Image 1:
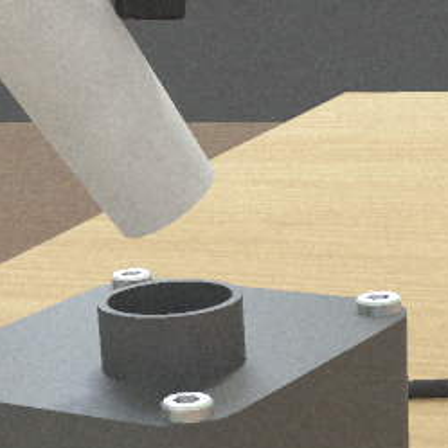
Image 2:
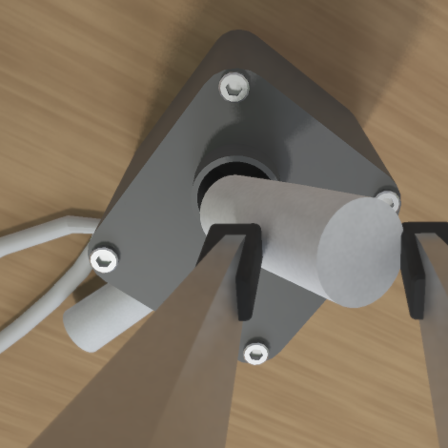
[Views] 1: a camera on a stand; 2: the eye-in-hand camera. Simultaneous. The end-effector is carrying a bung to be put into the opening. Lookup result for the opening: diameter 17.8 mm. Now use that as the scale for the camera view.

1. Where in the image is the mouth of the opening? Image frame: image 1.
[169, 297]
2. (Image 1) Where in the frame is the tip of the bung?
[167, 201]
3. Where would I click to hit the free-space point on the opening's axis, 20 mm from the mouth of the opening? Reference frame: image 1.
[159, 155]
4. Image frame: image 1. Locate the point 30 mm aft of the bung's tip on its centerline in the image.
[41, 21]
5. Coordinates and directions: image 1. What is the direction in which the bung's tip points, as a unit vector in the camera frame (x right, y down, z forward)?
[0.57, 0.69, 0.45]
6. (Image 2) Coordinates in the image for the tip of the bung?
[233, 211]
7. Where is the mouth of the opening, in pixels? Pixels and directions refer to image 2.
[236, 199]
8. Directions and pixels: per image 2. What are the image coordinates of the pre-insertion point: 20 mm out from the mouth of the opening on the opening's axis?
[235, 234]
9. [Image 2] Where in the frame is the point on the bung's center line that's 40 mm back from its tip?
[354, 250]
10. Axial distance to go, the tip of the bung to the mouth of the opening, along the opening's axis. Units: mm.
14.1 mm
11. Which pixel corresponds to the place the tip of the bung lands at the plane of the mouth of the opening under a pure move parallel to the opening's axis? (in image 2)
[234, 189]
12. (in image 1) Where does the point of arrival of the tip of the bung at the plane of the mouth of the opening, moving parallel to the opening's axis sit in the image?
[174, 301]
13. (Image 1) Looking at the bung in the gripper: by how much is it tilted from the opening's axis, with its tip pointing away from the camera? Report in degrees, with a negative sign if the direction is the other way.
12
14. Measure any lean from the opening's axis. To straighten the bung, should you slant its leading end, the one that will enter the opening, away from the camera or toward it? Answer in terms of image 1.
toward
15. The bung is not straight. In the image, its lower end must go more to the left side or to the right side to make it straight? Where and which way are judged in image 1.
left
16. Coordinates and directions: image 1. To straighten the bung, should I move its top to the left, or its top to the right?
Top to the right
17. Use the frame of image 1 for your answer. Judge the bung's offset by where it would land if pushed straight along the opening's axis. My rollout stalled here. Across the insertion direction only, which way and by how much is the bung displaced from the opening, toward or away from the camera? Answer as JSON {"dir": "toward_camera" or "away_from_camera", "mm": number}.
{"dir": "toward_camera", "mm": 2.4}
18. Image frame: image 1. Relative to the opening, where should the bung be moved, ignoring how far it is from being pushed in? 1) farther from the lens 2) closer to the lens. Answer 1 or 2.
1
